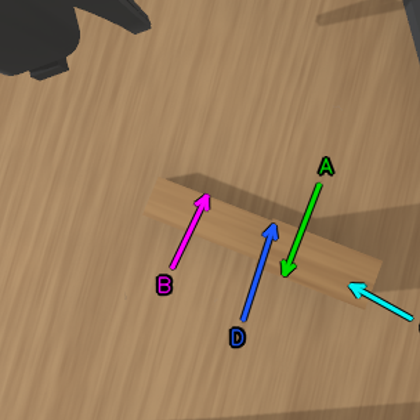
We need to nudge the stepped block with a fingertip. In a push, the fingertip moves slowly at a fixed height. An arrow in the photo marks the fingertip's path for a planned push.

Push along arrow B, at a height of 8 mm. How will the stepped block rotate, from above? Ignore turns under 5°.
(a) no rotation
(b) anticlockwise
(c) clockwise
c
